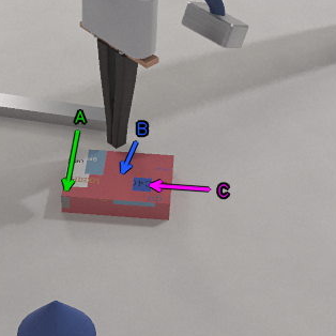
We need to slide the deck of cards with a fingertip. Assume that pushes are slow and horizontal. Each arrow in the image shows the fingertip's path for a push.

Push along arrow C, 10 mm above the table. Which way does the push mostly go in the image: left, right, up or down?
left

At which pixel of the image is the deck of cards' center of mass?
(118, 183)

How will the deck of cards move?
It slides along with almost no turn.
